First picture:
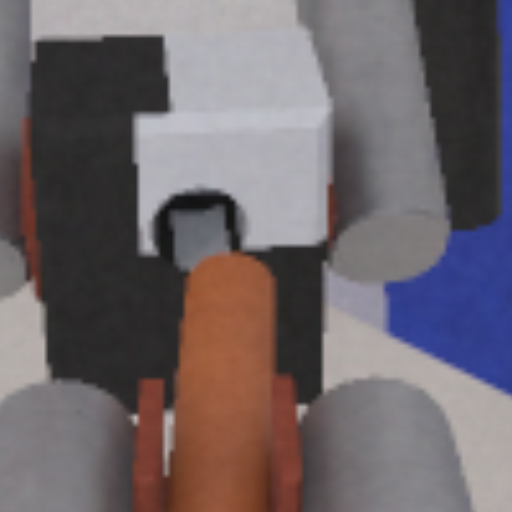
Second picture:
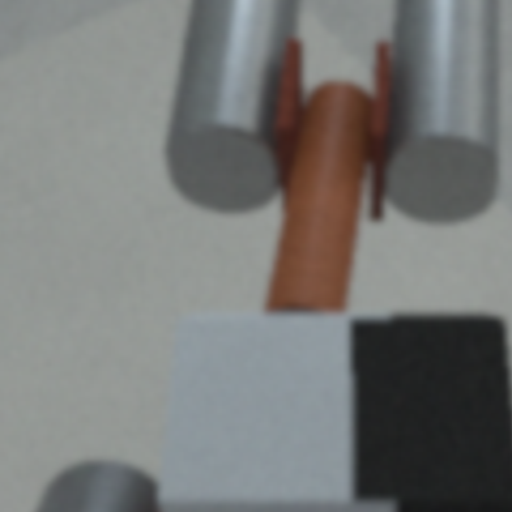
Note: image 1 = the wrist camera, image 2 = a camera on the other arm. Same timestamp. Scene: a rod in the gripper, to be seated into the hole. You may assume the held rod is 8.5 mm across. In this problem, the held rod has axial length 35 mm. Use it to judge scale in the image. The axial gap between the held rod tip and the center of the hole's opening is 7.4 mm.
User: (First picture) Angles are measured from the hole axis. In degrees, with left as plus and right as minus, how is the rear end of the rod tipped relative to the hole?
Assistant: +7°

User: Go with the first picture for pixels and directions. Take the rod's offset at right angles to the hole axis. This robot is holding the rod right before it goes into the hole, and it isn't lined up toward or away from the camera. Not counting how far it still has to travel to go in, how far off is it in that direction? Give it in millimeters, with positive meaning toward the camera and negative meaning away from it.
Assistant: -2.4 mm

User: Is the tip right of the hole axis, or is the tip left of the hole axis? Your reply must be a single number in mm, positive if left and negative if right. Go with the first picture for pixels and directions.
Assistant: -2.3

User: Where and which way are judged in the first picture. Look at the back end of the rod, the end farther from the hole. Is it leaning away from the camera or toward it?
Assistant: Away

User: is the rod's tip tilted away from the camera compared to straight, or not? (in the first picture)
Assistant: no
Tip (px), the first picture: [230, 288]
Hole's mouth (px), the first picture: [199, 229]
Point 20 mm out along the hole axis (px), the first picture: [213, 352]
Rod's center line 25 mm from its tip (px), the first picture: [220, 476]
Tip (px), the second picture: [301, 332]
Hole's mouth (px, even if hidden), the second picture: [325, 381]
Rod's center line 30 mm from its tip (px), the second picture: [336, 136]
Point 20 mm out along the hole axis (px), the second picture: [326, 225]
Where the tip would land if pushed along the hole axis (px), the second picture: [300, 393]
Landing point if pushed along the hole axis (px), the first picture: [224, 246]
